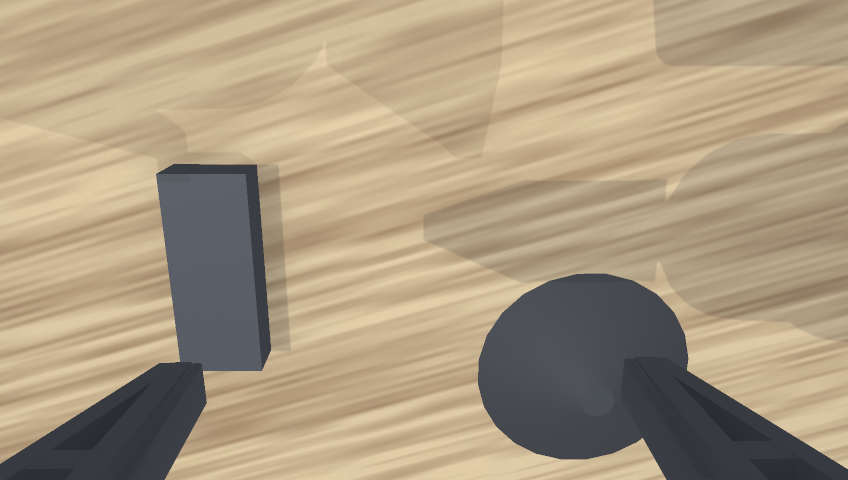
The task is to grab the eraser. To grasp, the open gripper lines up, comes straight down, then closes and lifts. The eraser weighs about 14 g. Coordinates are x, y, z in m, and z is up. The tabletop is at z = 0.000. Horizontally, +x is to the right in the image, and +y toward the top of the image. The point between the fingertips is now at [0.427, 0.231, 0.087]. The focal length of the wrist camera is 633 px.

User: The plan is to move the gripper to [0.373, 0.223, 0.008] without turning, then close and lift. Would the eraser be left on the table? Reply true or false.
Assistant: false

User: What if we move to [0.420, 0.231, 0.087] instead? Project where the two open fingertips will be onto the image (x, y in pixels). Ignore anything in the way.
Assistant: [162, 382] and [579, 378]

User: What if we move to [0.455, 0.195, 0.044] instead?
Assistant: [391, 419] and [664, 416]
